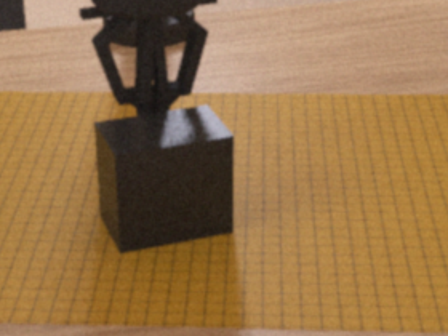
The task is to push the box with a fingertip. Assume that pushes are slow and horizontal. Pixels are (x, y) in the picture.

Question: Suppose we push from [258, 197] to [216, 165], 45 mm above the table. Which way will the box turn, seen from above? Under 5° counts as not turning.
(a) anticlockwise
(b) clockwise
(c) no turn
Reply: a

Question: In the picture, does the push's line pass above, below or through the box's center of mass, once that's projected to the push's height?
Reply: Above it

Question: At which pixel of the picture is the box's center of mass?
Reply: [164, 177]

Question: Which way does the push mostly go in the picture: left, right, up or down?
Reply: left
